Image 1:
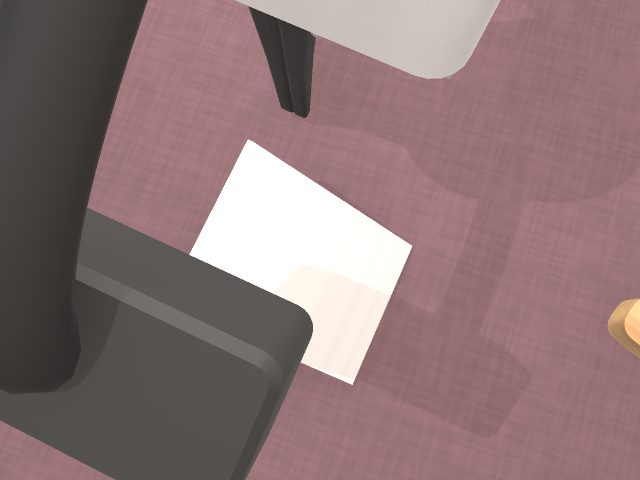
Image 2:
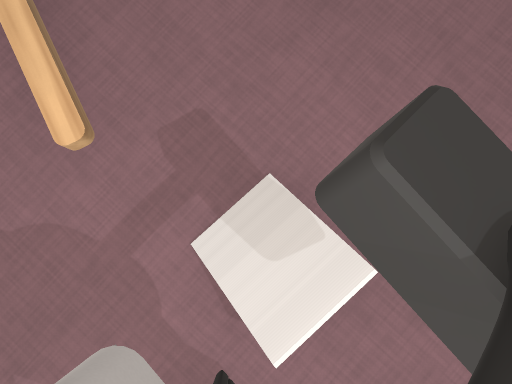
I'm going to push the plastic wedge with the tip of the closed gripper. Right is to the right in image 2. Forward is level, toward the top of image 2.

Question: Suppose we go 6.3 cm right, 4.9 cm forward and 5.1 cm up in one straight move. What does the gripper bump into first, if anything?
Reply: The plastic wedge
